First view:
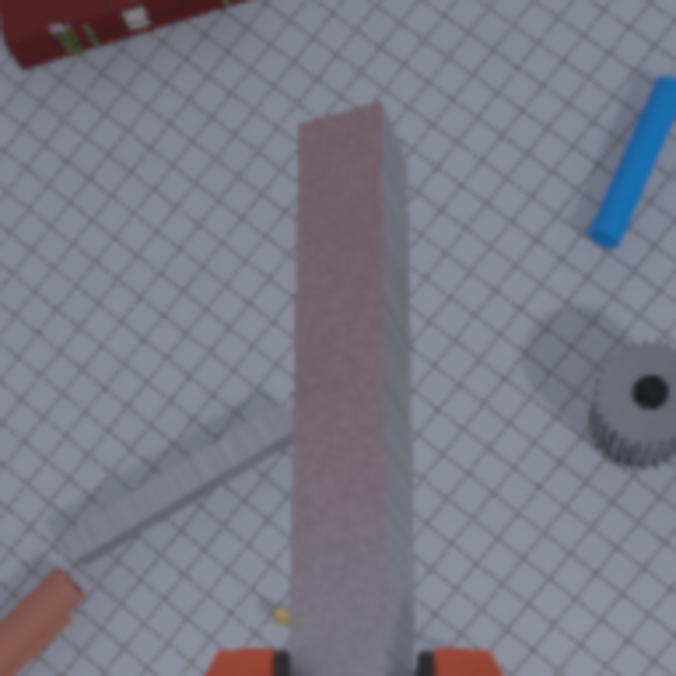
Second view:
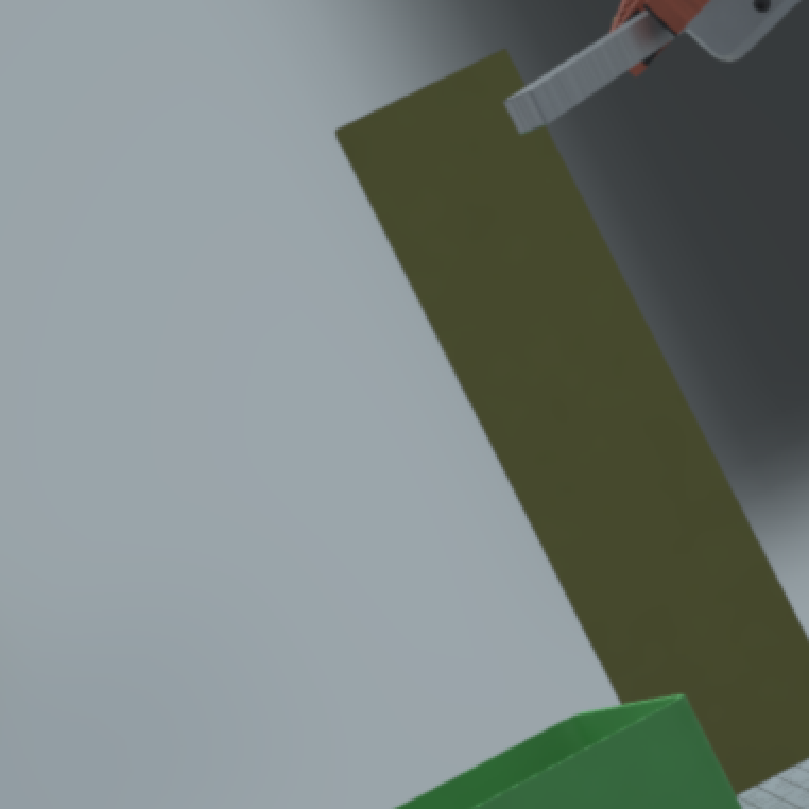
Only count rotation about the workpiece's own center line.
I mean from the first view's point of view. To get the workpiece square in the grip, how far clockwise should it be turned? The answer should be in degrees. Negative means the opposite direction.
+19

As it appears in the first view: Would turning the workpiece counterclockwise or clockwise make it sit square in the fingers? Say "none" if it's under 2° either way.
Clockwise

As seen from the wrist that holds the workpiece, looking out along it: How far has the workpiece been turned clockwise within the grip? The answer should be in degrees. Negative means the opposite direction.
-19

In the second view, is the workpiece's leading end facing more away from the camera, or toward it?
Toward
